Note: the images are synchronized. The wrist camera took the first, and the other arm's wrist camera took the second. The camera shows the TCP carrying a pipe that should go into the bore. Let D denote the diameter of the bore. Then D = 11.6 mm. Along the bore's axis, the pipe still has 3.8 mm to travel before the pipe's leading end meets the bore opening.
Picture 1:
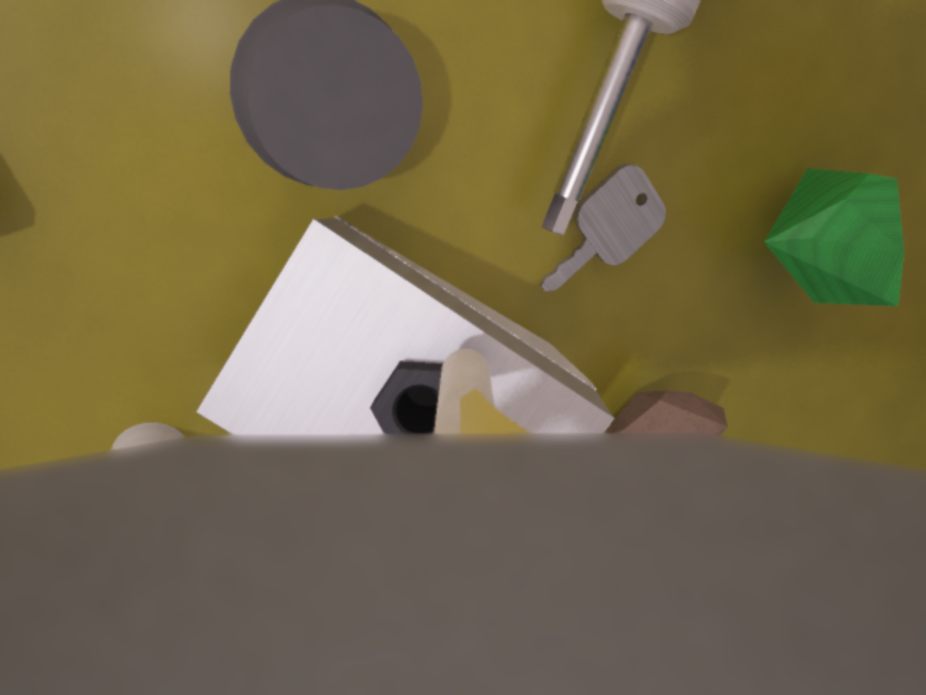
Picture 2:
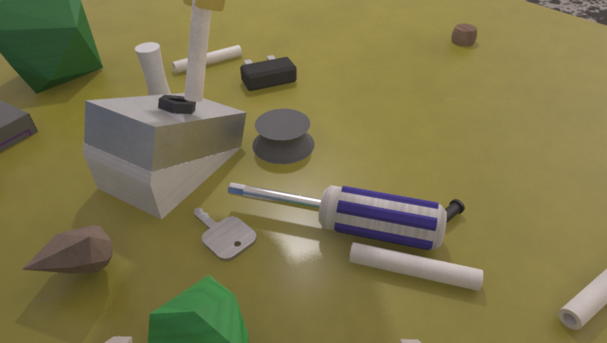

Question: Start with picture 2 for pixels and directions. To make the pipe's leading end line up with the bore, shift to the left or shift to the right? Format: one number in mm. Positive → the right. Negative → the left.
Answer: -9.1
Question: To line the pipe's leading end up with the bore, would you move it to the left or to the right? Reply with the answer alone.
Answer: left
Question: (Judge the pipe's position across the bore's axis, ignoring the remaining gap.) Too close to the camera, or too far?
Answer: Too close.
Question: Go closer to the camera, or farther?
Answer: Farther.
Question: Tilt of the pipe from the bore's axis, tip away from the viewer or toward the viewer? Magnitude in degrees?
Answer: away, 1°
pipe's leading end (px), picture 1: [465, 371]
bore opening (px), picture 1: [420, 411]
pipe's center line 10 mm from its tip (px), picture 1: [465, 384]
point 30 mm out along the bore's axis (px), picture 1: [408, 459]
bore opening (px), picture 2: [178, 99]
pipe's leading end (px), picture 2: [193, 99]
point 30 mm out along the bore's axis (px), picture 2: [182, 50]
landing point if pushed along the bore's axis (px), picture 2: [192, 105]
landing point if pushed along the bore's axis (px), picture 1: [465, 367]
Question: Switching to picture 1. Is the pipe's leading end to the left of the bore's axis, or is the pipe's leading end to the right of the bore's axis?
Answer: right
